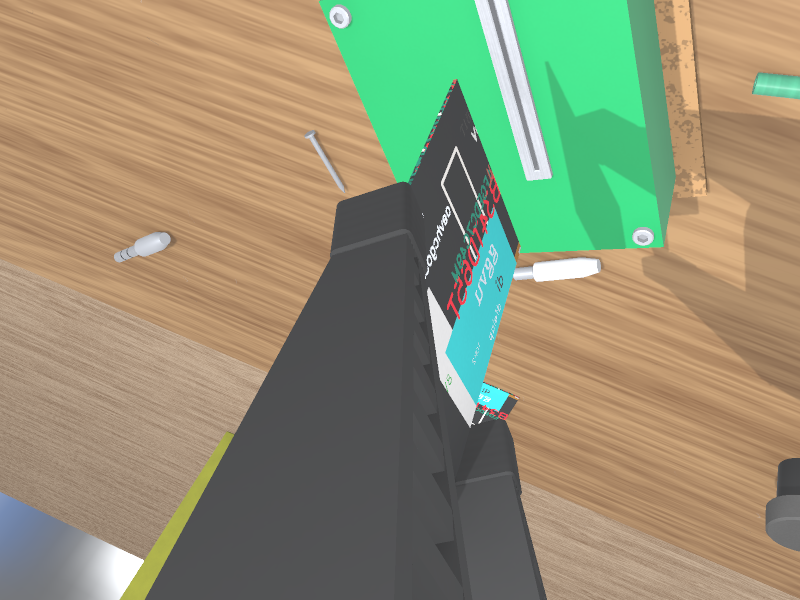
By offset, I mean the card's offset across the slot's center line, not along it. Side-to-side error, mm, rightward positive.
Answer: 4 mm
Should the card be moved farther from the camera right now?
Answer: Yes
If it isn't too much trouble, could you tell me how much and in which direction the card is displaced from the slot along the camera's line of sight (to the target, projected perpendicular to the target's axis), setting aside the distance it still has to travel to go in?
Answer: 3 mm toward the camera
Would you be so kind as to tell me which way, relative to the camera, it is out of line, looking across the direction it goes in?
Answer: Toward the camera
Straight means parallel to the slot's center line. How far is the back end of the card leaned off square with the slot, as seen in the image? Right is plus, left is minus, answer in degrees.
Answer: 5°
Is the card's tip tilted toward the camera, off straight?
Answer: Yes.
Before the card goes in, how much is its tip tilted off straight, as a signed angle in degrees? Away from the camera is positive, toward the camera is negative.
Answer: -5°
